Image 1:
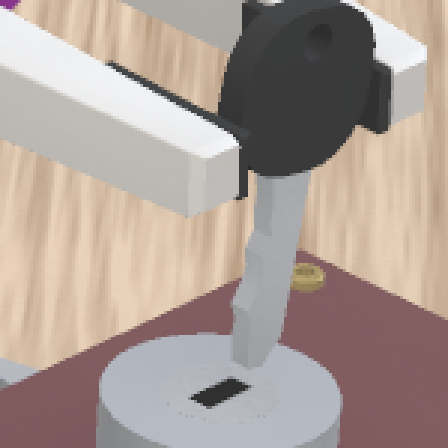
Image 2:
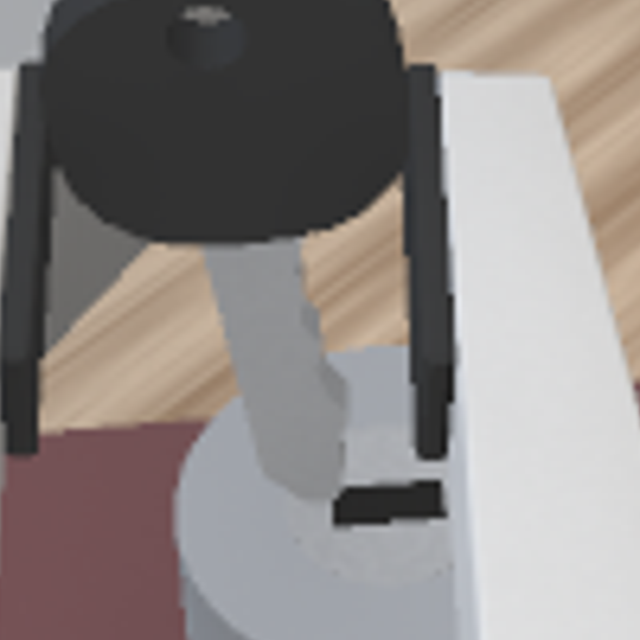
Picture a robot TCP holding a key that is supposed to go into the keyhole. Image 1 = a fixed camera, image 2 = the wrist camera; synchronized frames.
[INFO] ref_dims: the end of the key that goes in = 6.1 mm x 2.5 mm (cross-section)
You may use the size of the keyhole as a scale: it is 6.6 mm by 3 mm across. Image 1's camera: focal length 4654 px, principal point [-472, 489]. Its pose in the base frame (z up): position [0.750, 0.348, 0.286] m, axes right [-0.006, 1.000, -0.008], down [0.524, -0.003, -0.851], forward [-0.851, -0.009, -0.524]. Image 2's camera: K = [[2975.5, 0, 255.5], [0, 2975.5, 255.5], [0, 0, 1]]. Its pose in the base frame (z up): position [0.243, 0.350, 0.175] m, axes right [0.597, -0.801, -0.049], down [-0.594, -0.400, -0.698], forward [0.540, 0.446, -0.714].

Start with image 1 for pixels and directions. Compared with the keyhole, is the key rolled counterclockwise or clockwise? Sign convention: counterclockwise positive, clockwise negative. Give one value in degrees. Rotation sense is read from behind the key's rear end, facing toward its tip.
-4.0

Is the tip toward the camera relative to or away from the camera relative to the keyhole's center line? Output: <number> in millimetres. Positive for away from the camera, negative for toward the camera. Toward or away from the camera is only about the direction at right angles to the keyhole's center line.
2.8

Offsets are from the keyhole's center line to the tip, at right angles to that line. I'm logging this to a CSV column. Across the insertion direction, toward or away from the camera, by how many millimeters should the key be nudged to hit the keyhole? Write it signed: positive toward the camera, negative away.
2.8

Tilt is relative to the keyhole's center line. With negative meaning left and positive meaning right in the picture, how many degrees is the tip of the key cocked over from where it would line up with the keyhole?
-4.9°

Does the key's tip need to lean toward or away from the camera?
It needs to lean away from the camera.
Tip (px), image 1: [246, 363]
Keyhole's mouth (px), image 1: [220, 393]
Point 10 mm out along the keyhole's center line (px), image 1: [227, 309]
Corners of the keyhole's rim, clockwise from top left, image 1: [187, 398], [231, 377], [252, 388], [209, 409]
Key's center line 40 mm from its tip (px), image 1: [311, 4]
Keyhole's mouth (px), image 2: [388, 503]
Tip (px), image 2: [323, 484]
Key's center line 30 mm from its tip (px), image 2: [230, 111]
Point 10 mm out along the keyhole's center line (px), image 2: [385, 389]
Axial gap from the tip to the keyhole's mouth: 2.2 mm
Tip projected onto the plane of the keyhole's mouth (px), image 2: [324, 508]
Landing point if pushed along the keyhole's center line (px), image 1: [244, 381]
